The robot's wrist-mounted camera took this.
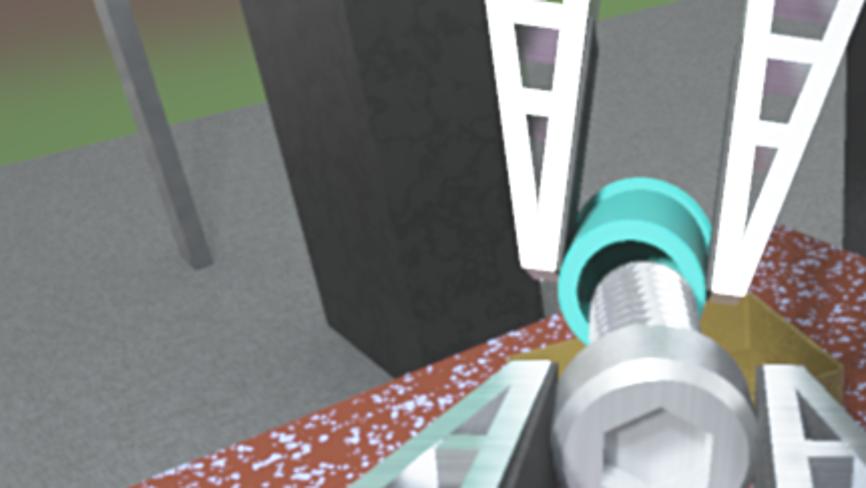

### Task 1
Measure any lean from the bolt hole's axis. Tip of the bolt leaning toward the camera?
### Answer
Yes

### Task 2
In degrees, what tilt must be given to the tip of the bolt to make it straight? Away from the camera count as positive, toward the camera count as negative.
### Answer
+6°

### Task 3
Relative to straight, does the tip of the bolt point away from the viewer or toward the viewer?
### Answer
toward

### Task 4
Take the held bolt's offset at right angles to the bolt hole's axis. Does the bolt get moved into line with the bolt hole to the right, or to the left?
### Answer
left

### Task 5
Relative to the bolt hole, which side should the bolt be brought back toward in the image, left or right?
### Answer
Left

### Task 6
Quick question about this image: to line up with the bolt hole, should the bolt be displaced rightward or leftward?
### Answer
It should be displaced leftward.

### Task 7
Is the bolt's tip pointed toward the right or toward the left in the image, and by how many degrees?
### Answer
Toward the left, 7°

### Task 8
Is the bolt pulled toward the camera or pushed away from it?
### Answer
pushed

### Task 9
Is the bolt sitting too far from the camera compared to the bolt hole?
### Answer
Yes
